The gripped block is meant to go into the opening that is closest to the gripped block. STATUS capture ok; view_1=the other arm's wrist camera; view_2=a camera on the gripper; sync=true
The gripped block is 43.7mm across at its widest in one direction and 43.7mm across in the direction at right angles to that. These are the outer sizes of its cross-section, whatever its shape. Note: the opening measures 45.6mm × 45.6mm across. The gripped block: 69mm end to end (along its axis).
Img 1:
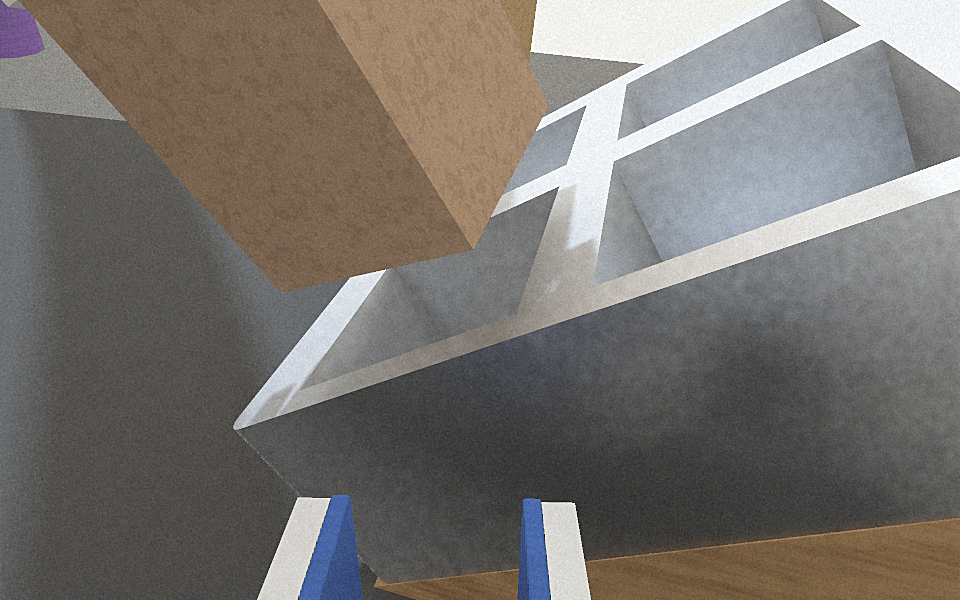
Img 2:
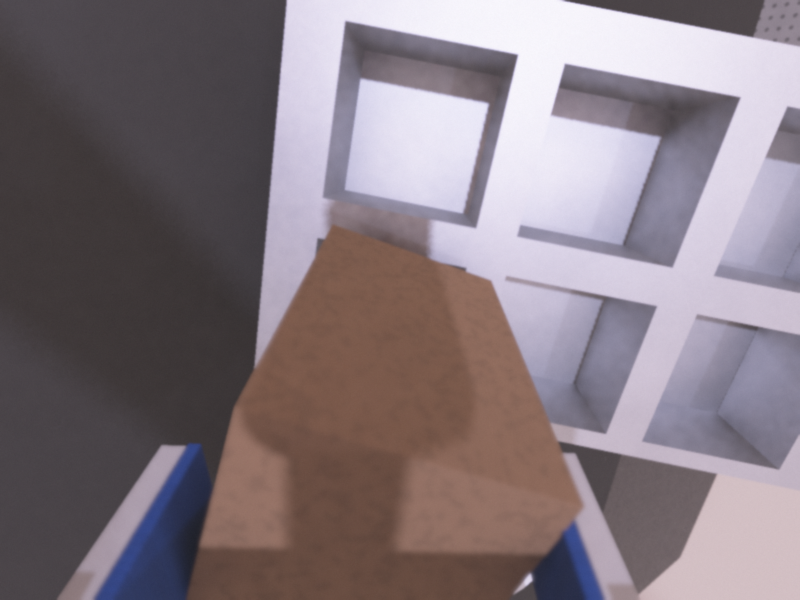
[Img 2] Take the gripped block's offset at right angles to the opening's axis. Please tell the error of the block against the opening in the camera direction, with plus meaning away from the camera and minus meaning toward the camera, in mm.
-6.7 mm
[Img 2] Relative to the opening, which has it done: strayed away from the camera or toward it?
toward
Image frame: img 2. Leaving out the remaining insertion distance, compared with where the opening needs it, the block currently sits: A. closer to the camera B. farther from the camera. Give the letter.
A
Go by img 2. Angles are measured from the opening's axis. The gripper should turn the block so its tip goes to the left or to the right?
So the tip goes to the right.
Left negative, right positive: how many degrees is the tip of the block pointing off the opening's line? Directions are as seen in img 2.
-6°
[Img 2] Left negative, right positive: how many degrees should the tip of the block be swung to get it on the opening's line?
6°
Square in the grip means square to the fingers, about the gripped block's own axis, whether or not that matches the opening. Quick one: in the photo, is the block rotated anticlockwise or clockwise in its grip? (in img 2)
It's rotated clockwise in its grip.
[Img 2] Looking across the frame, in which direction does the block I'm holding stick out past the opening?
To the right.
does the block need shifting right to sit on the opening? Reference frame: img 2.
no
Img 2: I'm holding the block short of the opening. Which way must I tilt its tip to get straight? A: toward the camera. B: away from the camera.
B
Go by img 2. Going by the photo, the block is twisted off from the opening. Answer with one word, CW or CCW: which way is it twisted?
CW
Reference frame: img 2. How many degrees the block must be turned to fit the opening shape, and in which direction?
10° counterclockwise
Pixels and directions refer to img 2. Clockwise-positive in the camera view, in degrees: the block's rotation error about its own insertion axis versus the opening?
10°
